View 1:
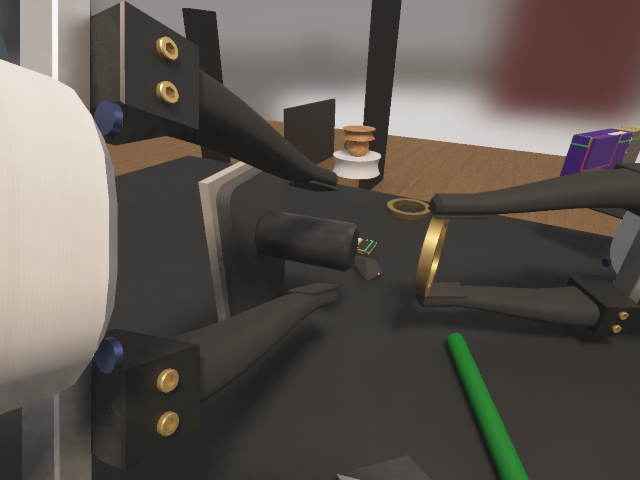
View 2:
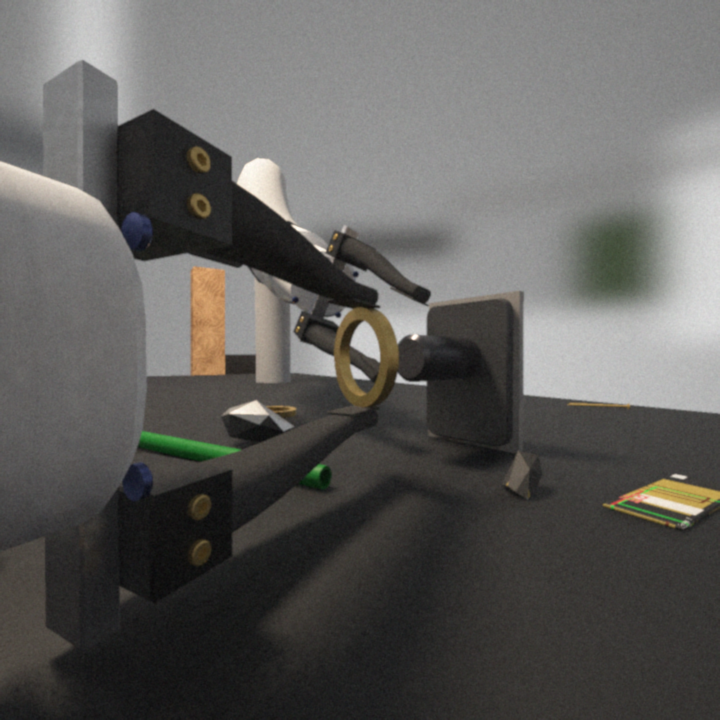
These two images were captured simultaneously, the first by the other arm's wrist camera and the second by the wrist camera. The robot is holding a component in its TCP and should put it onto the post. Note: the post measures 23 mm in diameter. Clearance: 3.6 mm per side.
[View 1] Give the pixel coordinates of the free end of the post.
(353, 248)

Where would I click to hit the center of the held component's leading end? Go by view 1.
(426, 252)

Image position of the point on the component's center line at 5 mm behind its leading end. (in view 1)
(437, 255)

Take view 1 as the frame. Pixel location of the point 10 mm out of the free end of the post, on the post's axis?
(375, 252)

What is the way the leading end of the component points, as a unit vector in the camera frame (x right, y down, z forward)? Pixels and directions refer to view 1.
[-0.89, -0.25, 0.38]

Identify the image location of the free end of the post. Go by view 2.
(408, 358)

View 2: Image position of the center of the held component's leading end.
(368, 357)

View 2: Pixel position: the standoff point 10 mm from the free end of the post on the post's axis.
(394, 358)

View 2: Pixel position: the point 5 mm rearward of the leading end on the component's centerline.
(358, 357)

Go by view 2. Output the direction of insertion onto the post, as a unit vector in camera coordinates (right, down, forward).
[0.76, 0.00, 0.65]

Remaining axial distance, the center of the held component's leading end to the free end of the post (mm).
32.3 mm

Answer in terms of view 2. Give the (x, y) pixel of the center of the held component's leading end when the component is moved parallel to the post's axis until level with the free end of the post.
(420, 357)

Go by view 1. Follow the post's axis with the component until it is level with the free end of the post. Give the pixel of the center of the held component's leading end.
(357, 240)

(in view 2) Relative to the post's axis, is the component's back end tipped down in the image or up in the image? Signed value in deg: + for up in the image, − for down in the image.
-1

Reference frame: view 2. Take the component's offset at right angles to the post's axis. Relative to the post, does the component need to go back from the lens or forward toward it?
Back from the lens, 7.3 mm.

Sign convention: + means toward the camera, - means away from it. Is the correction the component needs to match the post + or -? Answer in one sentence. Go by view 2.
The correction is -.

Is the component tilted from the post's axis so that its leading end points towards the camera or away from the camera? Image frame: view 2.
towards

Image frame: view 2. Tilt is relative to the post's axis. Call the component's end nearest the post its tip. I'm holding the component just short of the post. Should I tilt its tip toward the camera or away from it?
Away from the camera.

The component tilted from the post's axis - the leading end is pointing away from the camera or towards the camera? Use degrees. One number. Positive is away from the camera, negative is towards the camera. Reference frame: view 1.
6

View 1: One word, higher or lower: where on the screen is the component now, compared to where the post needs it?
higher

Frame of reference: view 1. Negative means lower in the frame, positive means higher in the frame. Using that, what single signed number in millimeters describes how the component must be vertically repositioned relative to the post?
-3.9 mm
